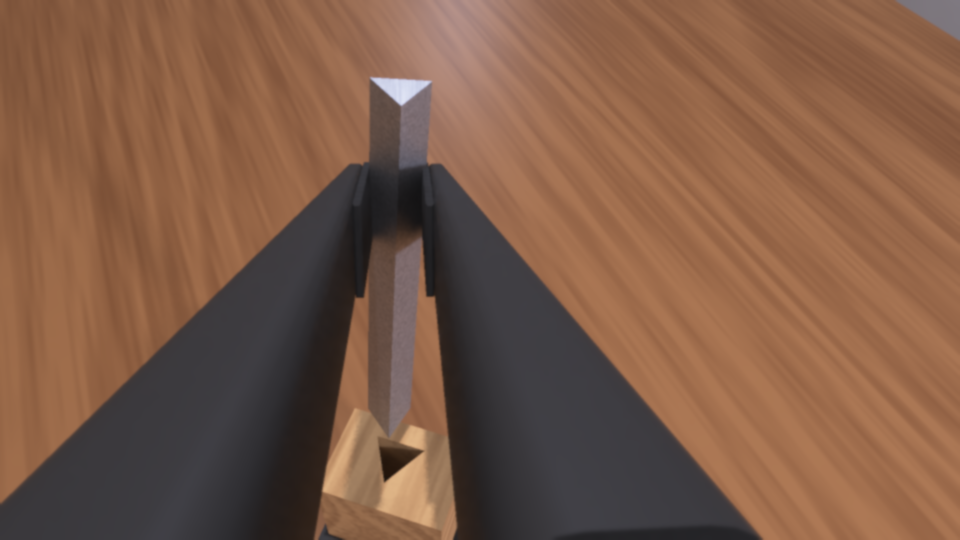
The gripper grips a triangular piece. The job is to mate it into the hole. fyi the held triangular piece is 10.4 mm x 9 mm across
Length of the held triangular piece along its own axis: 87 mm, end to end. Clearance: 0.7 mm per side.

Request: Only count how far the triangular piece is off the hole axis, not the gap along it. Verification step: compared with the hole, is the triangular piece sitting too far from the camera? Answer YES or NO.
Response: YES
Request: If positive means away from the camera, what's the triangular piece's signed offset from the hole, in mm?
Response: +5.5 mm
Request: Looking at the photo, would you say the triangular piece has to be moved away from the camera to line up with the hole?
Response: No
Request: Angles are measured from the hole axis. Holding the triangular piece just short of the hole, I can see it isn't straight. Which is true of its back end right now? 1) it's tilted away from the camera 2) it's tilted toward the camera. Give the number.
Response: 1
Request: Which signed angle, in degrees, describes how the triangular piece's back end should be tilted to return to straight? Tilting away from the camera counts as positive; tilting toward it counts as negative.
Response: -7°
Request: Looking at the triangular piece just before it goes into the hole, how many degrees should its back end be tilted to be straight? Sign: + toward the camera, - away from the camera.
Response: +7°
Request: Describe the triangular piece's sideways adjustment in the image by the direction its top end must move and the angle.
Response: Left, 5°
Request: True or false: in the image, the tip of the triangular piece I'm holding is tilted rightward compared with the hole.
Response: False
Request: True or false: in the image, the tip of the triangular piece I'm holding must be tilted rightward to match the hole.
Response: True
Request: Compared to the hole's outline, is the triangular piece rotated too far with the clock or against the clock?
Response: against
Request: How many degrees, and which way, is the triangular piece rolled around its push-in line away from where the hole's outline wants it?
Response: 22° counterclockwise.
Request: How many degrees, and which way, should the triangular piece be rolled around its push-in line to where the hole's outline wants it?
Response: 22° clockwise.
